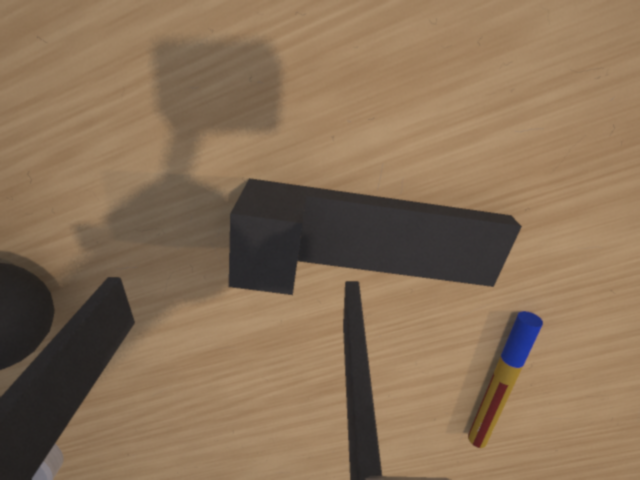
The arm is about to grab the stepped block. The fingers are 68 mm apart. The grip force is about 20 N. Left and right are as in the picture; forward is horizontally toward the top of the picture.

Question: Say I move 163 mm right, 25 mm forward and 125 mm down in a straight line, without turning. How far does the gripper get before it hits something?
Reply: About 195 mm
